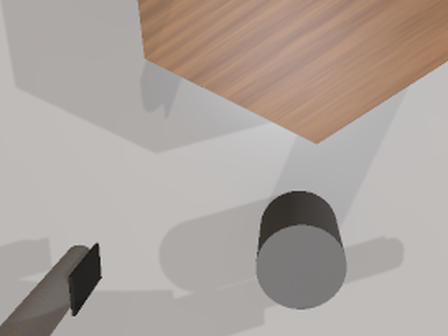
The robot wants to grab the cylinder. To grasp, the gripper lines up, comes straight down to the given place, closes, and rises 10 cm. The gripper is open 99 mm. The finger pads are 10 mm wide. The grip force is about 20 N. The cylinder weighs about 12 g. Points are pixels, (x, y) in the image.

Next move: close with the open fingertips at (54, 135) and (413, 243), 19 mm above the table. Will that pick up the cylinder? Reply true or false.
false
